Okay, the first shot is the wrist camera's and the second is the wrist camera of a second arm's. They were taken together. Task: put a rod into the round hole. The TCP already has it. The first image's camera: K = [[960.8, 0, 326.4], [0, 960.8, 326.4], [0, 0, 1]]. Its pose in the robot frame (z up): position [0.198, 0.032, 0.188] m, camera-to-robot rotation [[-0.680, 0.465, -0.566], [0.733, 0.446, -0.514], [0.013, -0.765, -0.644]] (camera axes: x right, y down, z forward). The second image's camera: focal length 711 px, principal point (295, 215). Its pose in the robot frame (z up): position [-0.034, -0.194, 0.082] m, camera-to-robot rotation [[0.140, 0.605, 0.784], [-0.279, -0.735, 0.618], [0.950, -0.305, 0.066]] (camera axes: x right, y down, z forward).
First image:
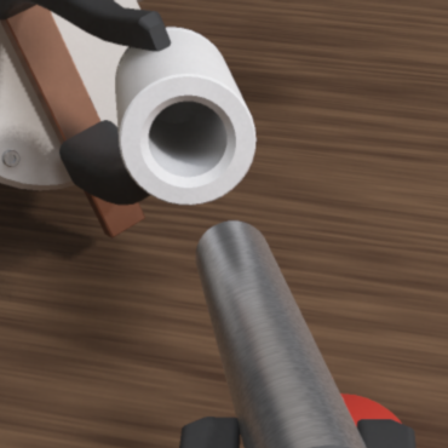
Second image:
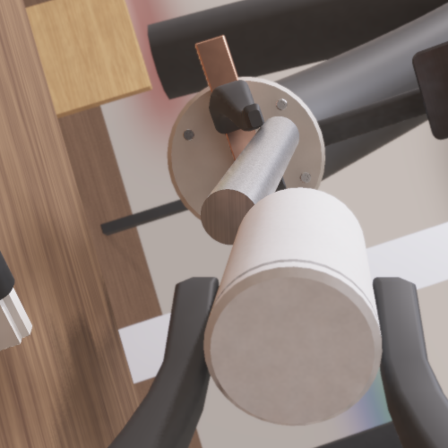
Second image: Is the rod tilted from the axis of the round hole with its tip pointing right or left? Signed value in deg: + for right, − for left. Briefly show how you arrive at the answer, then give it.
Tip at (229, 217)
50 mm back along its center line: (263, 162)
If it were straight, that would be at (249, 167)
The difference has a component of 12.6 px right
At about 3.25 px/mm, that's 12.6 / 3.25 = 3.9 mm
Its tail end leans asin(3.9 / 50) = 4° that way, so its tip points left
Final answer: -4

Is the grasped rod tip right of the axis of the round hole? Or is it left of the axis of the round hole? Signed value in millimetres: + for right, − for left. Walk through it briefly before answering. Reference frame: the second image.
Tip at (229, 217), round hole at (299, 249)
Gap along the axis ≈ 20.6 mm
Pushed straight in, it lands at (218, 247)
Its miss has a component of 80.3 px left
Scale that way ≈ 4.68 px/mm
Offset = 80.3 / 4.68 = 17.2 mm
Final answer: -17.2

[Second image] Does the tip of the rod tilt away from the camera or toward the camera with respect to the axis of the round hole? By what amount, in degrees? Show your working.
Tip at (229, 217)
50 mm back along its center line: (263, 162)
If it were straight, that would be at (249, 167)
The difference has a component of 7.7 px toward the camera
At about 3.15 px/mm, that's 7.7 / 3.15 = 2.4 mm
Its tail end leans asin(2.4 / 50) = 3° that way, so its tip points away from the camera
Final answer: Away, 3 deg

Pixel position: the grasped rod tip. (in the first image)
(232, 256)

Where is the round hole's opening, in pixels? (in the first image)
(188, 142)

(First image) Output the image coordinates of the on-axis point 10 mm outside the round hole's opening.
(193, 158)

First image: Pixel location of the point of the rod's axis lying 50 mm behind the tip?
(273, 367)

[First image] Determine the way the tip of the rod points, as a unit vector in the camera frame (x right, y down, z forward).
[-0.21, -0.40, 0.89]

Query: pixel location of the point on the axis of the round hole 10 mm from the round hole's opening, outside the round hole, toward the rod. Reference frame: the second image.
(301, 234)

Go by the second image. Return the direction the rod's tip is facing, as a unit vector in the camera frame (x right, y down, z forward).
[-0.12, 0.33, -0.94]

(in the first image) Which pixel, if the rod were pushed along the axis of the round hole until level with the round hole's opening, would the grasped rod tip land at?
(220, 216)
